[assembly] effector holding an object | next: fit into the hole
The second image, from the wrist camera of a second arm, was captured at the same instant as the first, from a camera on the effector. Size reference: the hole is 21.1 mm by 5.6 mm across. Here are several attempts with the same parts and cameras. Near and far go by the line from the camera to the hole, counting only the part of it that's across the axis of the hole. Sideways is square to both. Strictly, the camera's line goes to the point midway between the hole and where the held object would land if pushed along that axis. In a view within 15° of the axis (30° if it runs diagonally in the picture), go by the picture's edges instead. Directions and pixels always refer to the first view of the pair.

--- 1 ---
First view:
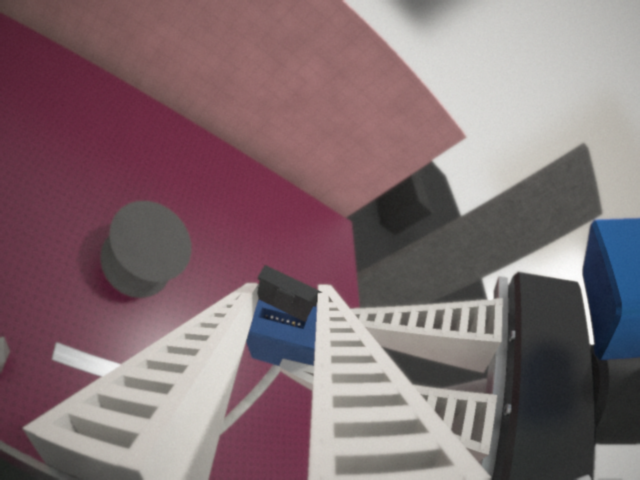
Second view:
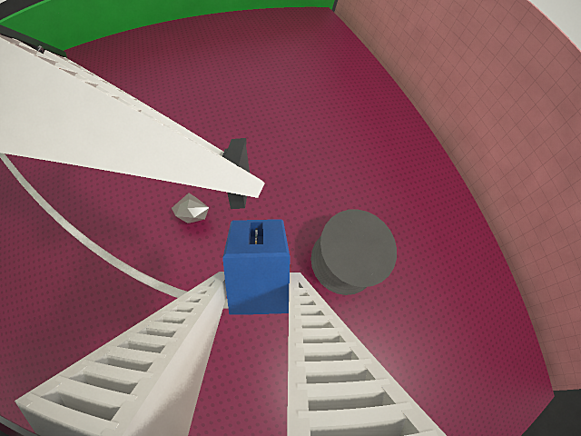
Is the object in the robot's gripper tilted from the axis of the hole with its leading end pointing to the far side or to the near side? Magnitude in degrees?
12 degrees to the far side
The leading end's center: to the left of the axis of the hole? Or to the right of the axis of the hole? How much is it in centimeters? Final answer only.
0.12 cm right
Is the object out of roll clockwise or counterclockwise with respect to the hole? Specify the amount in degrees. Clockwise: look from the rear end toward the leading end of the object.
4 degrees clockwise
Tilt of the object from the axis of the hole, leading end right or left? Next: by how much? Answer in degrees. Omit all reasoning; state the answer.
11 degrees left
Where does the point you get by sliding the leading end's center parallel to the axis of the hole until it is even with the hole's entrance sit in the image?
(286,329)
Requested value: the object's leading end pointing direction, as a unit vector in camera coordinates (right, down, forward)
[-0.24, 0.59, 0.78]

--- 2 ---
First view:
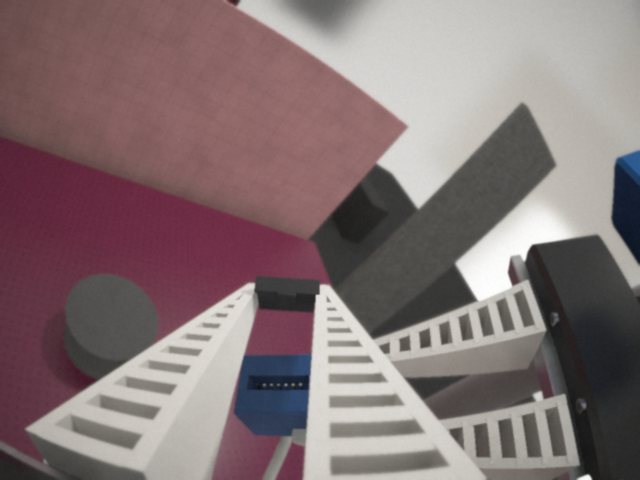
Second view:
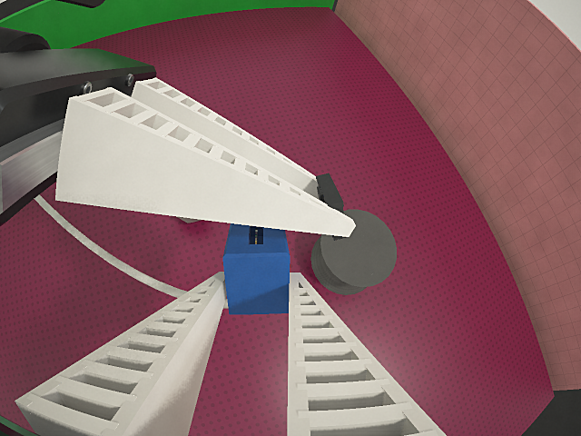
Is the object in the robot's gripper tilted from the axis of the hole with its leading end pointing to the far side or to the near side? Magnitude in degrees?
18 degrees to the far side
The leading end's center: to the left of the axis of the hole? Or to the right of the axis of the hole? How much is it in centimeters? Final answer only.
1.30 cm right
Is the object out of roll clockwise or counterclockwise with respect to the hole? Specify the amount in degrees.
0 degrees
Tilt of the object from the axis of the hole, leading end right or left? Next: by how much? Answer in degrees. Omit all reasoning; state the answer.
6 degrees left
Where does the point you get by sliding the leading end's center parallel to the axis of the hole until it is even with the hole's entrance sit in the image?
(288,310)
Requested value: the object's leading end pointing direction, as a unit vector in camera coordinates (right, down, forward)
[-0.10, 0.58, 0.81]

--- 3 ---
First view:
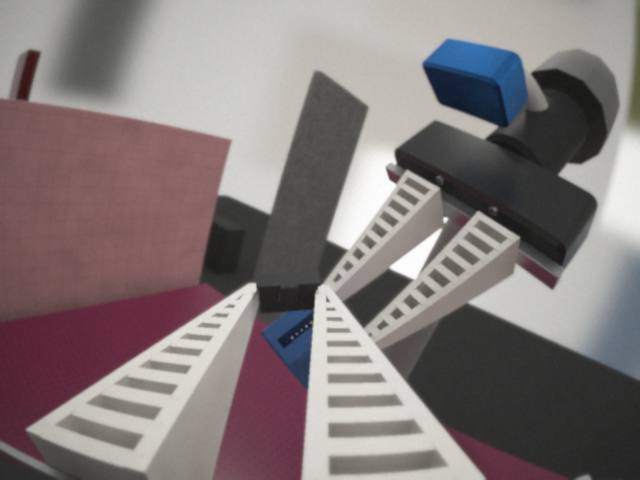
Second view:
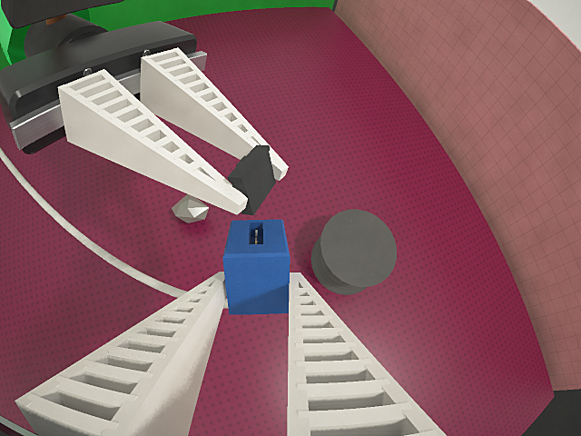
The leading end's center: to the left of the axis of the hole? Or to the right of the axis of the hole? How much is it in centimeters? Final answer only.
0.02 cm left
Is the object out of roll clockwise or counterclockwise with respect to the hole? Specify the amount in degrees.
28 degrees clockwise
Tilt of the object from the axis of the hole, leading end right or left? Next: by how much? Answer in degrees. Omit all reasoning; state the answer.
18 degrees left
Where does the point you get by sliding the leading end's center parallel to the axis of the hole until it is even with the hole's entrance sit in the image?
(298,325)
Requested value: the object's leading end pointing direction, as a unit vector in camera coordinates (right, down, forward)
[-0.10, 0.72, 0.69]

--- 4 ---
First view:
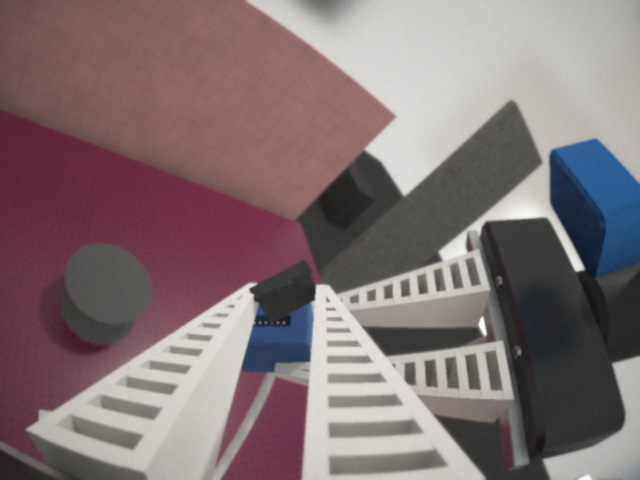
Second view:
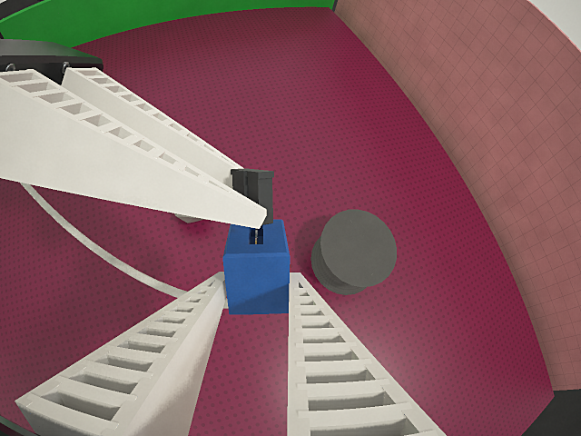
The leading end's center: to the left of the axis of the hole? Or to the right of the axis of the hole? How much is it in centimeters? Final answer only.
1.19 cm right
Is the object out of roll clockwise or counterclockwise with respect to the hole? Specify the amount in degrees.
28 degrees counterclockwise
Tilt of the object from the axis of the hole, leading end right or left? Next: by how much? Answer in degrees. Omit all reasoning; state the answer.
9 degrees right
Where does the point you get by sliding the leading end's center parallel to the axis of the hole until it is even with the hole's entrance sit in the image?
(296,322)
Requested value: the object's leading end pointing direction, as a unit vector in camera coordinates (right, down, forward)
[0.21, 0.71, 0.67]

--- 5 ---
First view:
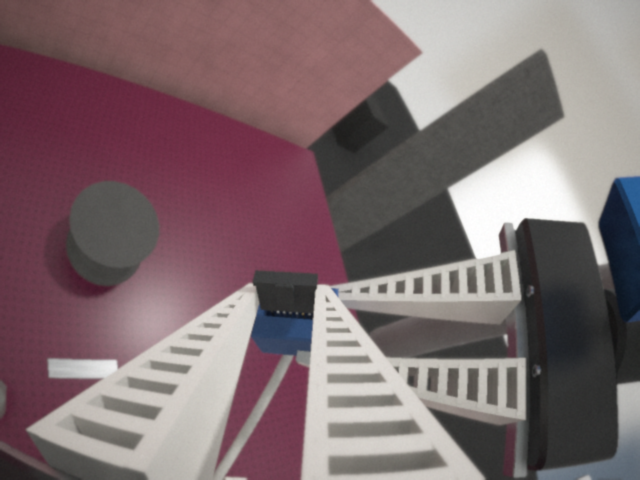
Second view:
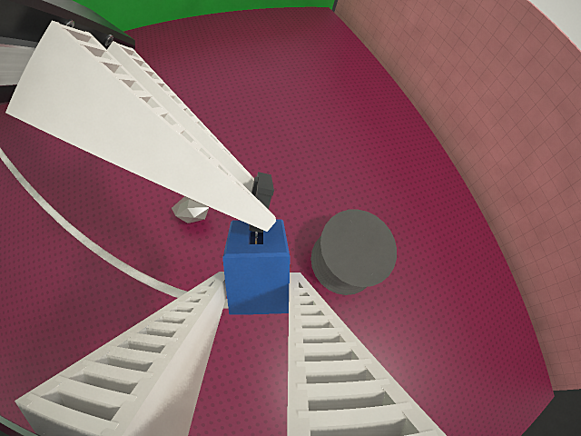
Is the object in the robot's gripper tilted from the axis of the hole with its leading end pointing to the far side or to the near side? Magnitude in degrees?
13 degrees to the near side
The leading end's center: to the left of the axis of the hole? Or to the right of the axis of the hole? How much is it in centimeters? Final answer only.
0.01 cm left
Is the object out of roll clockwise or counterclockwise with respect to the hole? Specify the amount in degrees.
1 degree counterclockwise
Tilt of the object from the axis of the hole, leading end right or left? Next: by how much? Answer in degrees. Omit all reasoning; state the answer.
5 degrees left
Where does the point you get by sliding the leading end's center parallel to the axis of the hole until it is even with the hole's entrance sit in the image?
(289,311)
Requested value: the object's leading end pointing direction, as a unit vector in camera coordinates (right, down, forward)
[0.00, 0.73, 0.68]
